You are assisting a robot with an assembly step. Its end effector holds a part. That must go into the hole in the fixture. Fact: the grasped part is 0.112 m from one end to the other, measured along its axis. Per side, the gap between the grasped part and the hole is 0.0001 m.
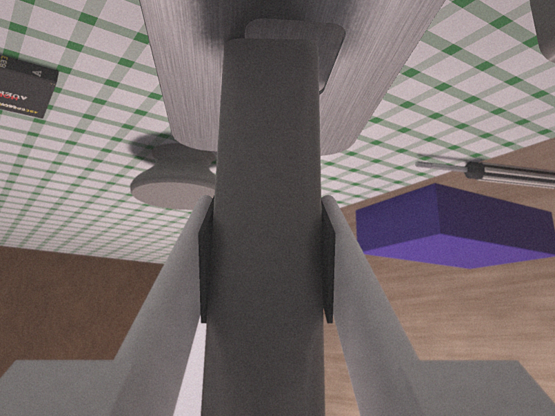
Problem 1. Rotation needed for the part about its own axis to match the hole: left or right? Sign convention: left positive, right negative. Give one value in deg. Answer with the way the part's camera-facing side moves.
-5
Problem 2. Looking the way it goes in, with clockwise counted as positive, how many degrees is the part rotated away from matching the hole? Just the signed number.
-5
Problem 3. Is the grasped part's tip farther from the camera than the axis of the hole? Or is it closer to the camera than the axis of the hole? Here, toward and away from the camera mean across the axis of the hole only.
farther
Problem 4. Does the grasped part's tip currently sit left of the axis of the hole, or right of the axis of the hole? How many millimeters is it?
left, 5.7 mm
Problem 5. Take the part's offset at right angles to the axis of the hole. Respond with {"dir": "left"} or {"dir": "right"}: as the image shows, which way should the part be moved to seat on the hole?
{"dir": "right"}
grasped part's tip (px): (270, 77)
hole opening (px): (288, 63)
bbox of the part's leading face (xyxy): [222, 37, 320, 108]
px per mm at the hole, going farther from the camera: 1.8
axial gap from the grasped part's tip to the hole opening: 0.3 mm
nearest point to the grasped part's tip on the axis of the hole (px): (288, 63)
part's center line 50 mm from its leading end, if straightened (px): (267, 227)
